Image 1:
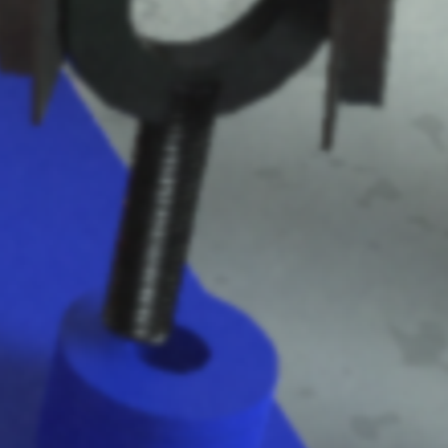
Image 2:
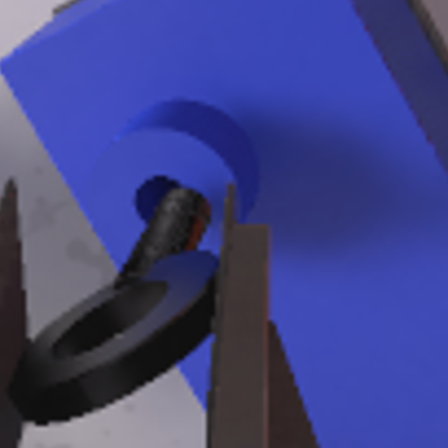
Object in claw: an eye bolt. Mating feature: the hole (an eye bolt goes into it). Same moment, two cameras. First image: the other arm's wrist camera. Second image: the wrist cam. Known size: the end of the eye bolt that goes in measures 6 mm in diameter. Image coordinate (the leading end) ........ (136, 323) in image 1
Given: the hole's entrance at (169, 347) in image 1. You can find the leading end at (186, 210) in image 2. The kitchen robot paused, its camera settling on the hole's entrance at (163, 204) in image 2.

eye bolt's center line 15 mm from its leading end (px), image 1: (167, 164)
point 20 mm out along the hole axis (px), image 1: (221, 138)
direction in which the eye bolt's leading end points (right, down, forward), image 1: [-0.14, 0.81, 0.56]
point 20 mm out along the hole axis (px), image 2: (114, 273)
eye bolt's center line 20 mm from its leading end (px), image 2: (145, 285)
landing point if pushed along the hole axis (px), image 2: (189, 205)
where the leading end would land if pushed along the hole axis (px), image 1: (132, 339)
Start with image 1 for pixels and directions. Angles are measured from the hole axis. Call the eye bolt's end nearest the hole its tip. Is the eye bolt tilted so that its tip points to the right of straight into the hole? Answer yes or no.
yes
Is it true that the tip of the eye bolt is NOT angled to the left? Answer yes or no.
yes
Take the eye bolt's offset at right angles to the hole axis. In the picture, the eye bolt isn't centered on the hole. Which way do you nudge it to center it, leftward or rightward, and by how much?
Rightward, 3.0 mm
